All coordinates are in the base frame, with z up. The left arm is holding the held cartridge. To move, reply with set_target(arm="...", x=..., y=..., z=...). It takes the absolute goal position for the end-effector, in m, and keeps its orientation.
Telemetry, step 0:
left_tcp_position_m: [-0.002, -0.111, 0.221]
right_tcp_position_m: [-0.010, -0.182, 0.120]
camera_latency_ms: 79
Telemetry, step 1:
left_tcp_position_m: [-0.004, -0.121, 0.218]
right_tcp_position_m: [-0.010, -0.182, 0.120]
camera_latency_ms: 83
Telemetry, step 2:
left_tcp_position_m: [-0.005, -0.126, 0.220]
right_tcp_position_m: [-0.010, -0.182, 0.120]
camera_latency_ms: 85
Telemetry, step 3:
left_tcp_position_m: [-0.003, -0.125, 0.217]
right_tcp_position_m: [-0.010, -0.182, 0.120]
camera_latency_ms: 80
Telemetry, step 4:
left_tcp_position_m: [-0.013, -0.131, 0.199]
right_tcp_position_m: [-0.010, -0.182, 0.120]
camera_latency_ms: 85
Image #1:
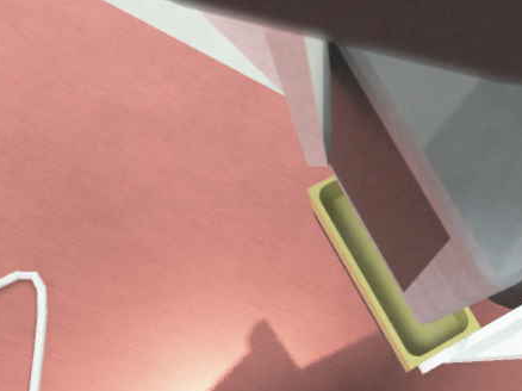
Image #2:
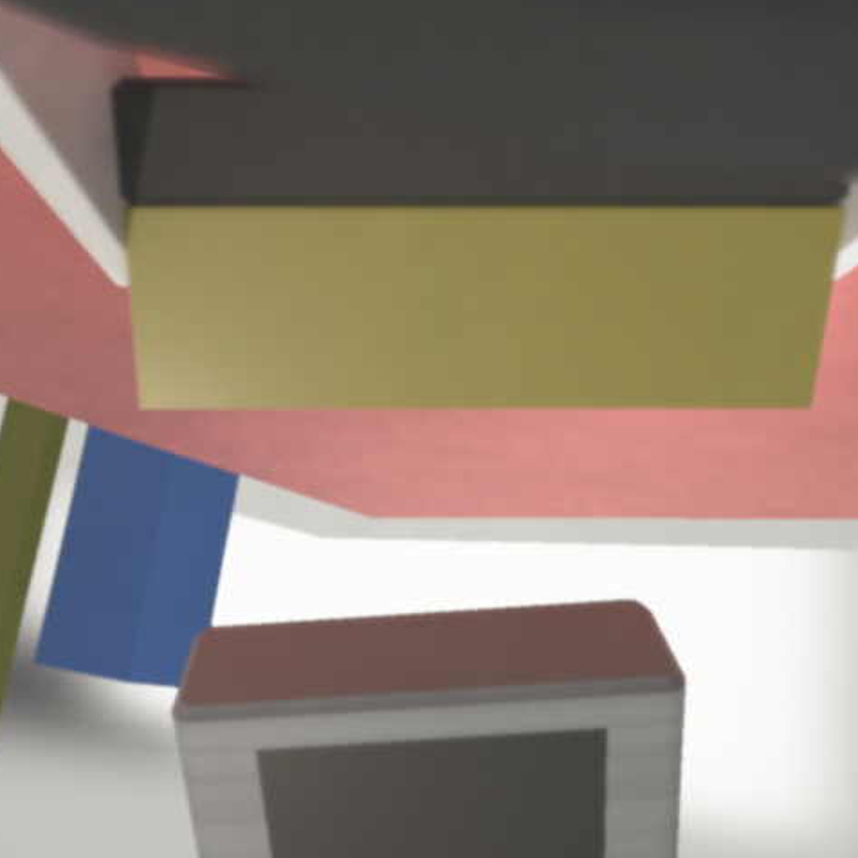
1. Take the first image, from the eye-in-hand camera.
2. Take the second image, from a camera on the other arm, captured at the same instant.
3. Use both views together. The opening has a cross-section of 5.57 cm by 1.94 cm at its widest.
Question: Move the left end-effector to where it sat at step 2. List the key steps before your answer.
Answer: Now at [-0.013, -0.131, 0.199]
Move by [0.008, 0.005, 0.021]
x: -0.013 + 0.008 = -0.005
y: -0.131 + 0.005 = -0.126
z: 0.199 + 0.021 = 0.220
So: set_target(arm="left", x=-0.005, y=-0.126, z=0.220)
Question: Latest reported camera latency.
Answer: 85 ms
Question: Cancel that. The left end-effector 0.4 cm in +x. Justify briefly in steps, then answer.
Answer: Now at [-0.013, -0.131, 0.199]
Move by [0.004, 0.000, 0.000]
x: -0.013 + 0.004 = -0.009
y: -0.131 + 0.000 = -0.131
z: 0.199 + 0.000 = 0.199
So: set_target(arm="left", x=-0.009, y=-0.131, z=0.199)
